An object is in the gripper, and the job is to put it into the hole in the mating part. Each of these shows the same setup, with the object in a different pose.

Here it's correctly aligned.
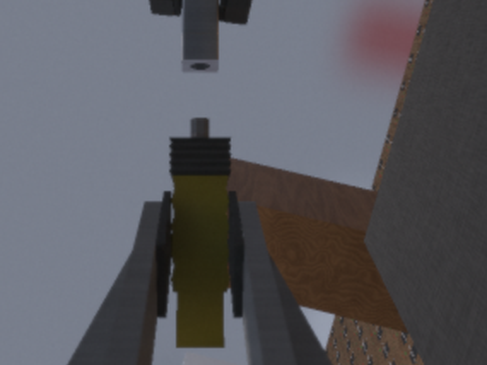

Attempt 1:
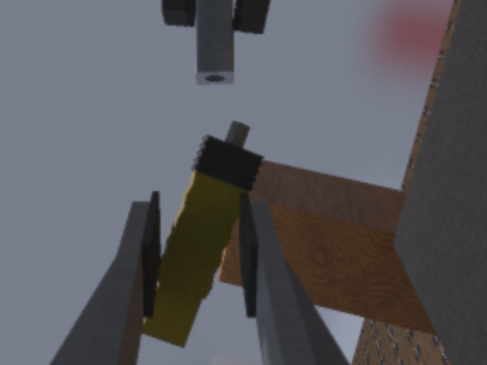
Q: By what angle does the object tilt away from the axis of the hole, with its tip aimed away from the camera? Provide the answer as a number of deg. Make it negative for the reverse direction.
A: -6.4

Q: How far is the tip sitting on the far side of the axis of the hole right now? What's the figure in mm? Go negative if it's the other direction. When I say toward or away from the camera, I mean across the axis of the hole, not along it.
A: 1.7

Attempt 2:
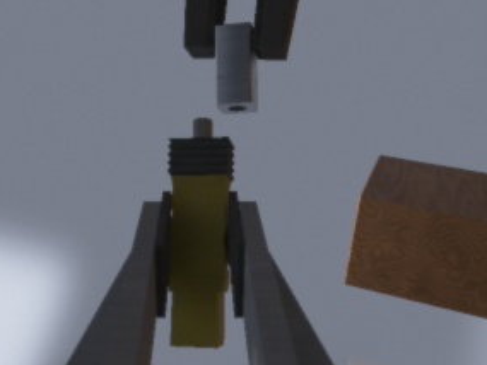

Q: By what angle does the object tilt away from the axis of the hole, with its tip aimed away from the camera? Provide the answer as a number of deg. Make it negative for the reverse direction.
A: 1.0

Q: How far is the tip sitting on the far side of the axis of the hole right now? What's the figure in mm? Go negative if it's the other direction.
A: -1.3

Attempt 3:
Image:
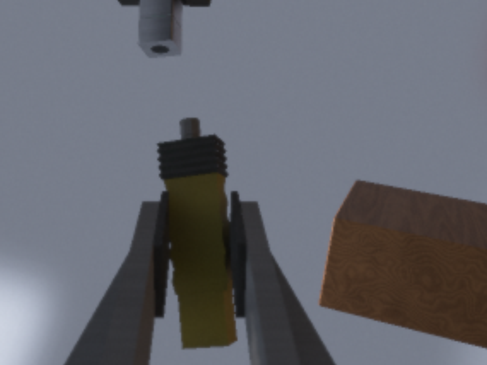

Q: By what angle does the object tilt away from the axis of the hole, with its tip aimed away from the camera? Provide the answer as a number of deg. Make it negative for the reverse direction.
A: -3.0

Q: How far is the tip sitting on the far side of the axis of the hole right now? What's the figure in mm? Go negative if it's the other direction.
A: -2.6

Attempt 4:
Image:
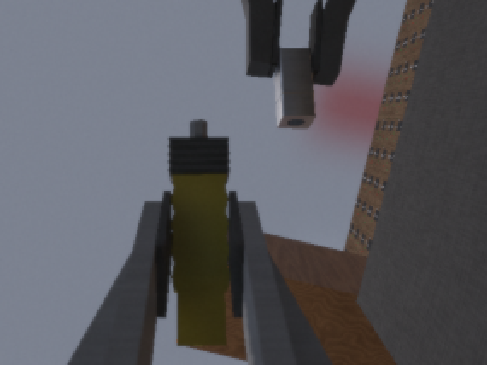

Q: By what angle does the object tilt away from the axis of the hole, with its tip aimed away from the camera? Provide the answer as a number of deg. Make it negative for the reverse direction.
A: 0.0

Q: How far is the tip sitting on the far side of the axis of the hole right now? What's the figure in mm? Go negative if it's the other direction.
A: -18.7

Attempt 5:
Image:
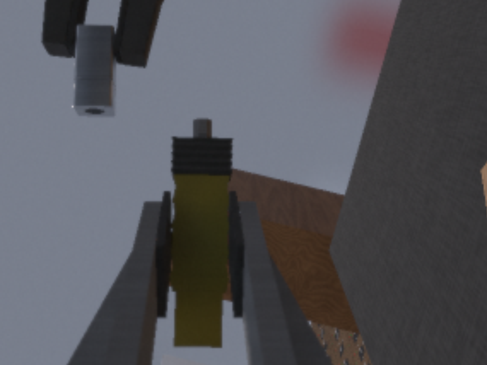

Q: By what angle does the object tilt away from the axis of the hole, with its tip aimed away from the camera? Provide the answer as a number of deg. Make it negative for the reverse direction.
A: 2.2

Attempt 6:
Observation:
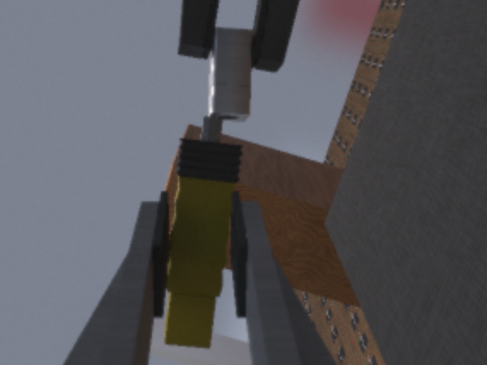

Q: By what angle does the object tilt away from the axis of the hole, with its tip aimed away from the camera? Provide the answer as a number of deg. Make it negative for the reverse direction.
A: -7.7

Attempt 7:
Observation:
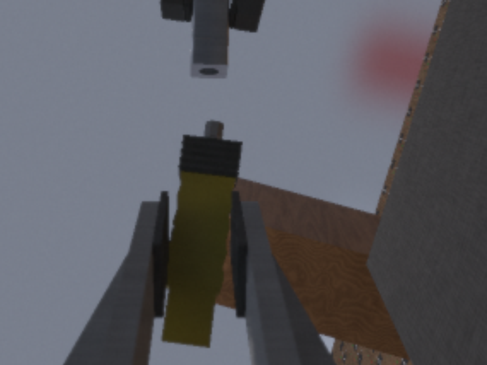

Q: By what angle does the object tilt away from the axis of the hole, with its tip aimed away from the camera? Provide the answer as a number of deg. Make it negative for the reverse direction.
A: 4.8

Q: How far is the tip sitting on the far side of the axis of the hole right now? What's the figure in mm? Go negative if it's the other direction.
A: 3.7
